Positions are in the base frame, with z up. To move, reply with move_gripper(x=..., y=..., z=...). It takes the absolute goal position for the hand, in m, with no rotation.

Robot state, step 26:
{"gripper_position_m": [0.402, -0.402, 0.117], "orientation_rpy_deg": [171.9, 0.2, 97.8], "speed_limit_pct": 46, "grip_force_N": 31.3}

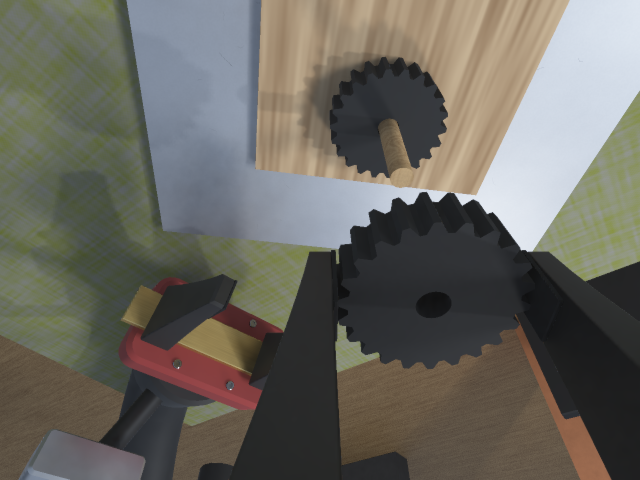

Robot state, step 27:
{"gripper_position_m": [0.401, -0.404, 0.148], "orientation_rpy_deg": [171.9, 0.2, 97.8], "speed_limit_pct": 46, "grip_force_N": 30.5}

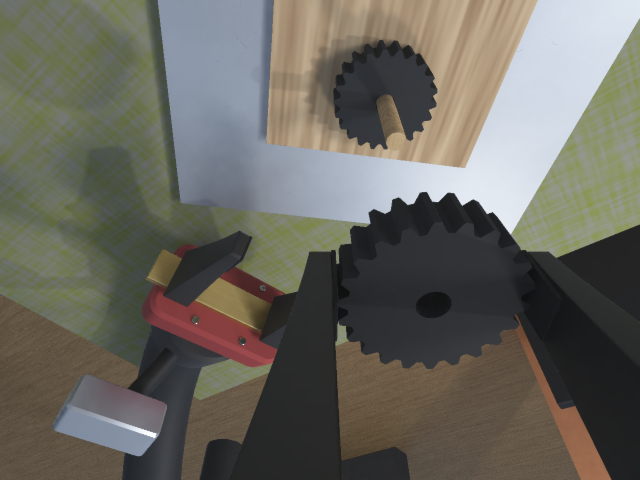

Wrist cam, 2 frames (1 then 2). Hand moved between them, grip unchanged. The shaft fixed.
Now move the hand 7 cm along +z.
move_gripper(x=0.401, y=-0.404, z=0.218)
